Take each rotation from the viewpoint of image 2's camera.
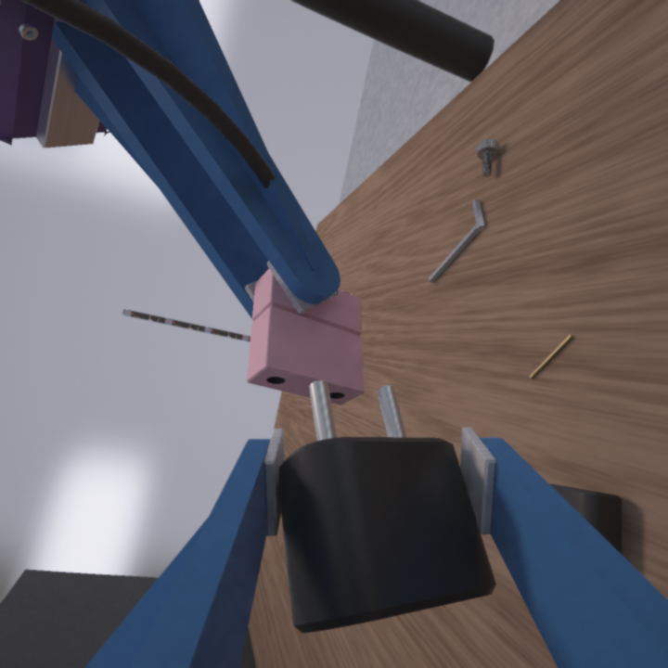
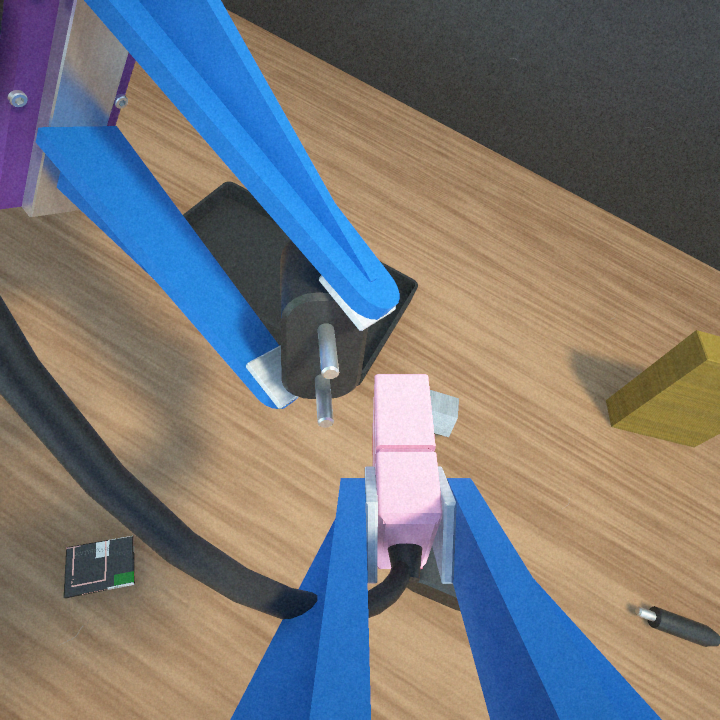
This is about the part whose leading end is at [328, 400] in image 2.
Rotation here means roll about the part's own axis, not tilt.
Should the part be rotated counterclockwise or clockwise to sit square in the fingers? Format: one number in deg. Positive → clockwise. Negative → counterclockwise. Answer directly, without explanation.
28
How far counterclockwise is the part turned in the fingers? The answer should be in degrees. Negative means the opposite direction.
28
